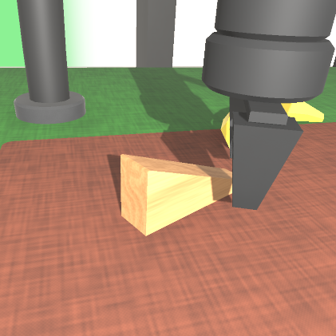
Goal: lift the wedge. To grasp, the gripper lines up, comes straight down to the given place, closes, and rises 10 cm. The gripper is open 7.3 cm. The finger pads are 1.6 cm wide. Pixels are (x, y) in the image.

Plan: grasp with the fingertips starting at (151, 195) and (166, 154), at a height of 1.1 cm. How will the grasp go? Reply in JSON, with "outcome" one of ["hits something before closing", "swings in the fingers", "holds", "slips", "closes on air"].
{"outcome": "hits something before closing"}
